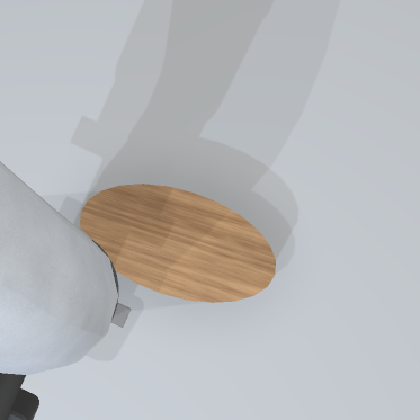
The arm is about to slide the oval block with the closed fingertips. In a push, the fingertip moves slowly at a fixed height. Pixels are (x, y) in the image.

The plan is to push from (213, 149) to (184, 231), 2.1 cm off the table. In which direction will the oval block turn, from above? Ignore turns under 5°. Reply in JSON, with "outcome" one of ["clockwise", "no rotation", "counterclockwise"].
{"outcome": "no rotation"}
